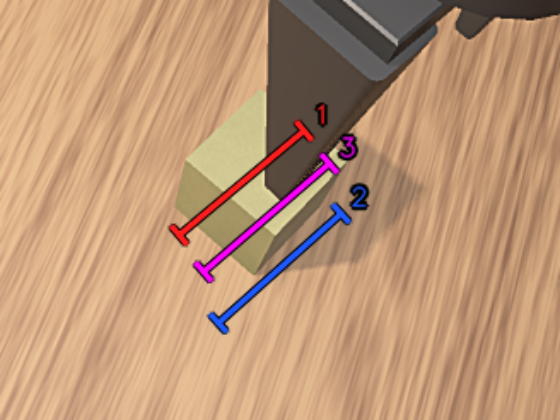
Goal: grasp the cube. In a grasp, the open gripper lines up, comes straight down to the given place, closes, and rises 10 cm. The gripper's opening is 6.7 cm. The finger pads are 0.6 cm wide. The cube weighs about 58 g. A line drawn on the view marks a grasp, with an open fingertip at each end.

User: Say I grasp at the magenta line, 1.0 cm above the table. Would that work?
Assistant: Yes
